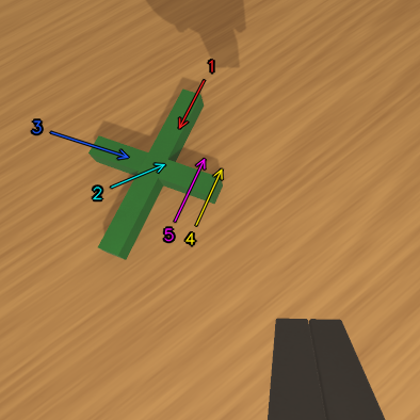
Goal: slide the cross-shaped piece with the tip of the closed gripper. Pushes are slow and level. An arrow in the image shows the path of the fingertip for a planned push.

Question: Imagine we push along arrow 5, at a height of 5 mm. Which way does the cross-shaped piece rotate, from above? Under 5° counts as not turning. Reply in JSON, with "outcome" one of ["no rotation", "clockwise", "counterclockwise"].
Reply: {"outcome": "counterclockwise"}
